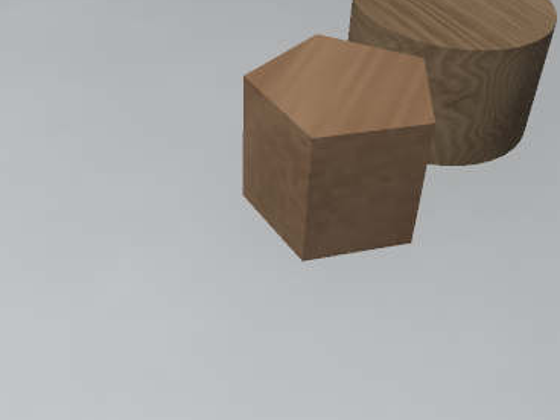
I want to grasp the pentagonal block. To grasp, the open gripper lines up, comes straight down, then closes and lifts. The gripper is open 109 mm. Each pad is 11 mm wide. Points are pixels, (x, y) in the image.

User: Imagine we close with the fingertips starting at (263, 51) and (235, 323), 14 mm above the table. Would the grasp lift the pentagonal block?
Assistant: No
